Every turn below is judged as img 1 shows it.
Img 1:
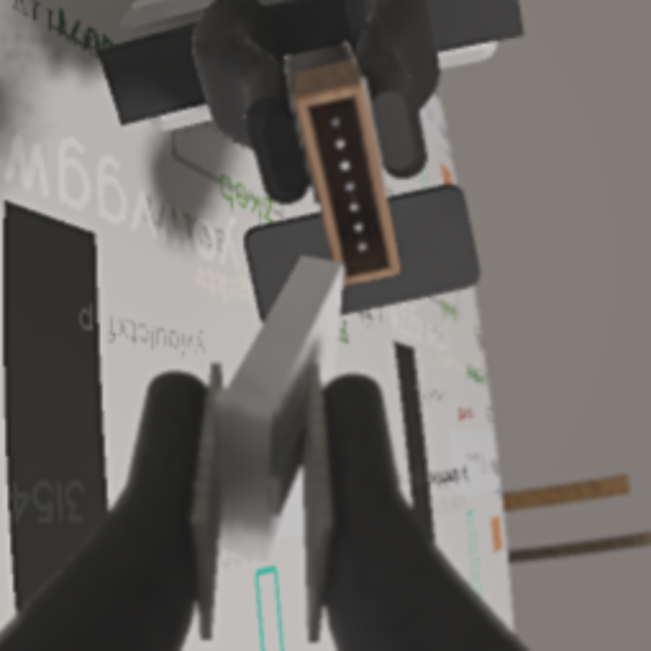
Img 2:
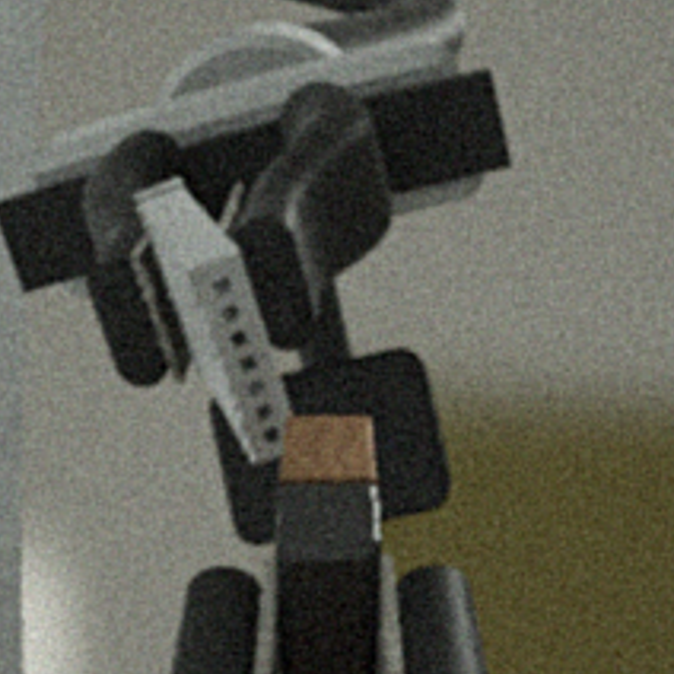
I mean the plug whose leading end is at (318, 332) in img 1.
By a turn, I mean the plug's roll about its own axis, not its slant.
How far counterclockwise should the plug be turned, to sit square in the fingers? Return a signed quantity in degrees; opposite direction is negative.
0
